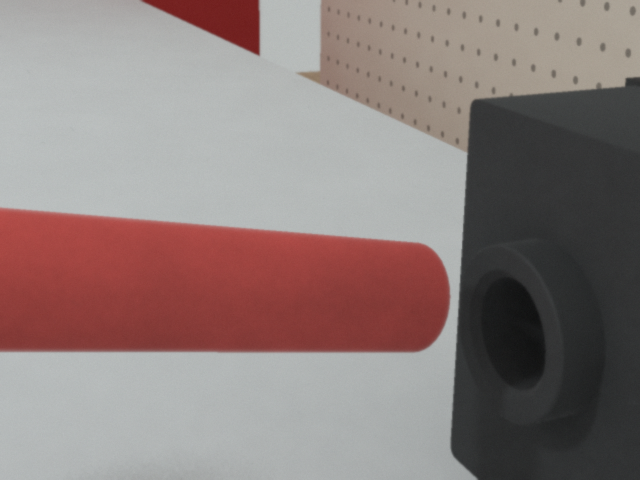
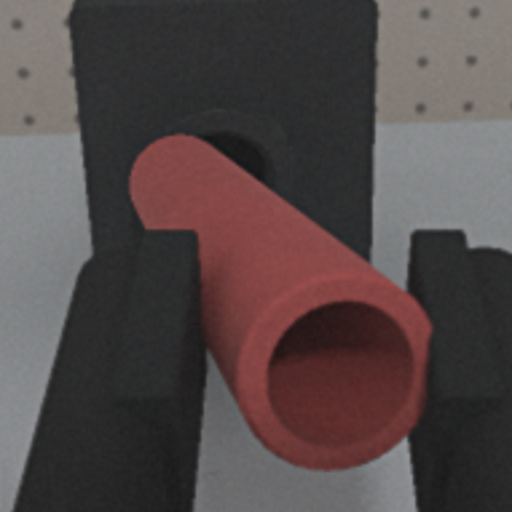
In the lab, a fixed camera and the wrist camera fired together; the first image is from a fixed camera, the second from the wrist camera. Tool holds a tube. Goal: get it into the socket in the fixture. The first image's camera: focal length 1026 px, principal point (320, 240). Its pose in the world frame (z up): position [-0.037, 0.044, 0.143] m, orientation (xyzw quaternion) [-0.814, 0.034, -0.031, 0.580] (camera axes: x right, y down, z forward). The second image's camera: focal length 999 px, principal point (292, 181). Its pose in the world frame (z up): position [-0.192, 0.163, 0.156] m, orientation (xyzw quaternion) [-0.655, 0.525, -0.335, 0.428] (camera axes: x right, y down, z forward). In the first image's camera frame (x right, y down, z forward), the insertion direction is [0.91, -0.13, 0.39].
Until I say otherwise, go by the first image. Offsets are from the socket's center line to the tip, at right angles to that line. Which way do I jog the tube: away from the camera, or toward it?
toward
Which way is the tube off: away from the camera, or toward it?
away
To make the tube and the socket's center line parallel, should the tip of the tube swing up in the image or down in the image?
Up
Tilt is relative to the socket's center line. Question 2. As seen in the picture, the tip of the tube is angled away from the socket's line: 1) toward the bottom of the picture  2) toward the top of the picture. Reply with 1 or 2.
1
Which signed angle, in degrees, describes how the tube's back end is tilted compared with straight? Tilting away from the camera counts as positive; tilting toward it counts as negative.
-14°
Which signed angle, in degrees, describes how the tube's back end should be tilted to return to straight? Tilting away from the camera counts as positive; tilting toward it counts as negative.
+14°
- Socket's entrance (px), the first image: (505, 335)
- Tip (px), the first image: (412, 297)
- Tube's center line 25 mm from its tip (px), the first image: (311, 292)
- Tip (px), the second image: (179, 184)
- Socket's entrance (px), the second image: (221, 181)
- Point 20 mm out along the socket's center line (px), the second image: (225, 217)
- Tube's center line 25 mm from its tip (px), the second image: (196, 204)
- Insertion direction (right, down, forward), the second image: [-0.11, -0.41, 0.91]
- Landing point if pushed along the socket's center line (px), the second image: (179, 156)
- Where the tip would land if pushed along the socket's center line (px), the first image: (481, 285)
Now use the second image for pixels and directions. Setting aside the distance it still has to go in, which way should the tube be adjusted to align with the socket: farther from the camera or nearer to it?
Farther
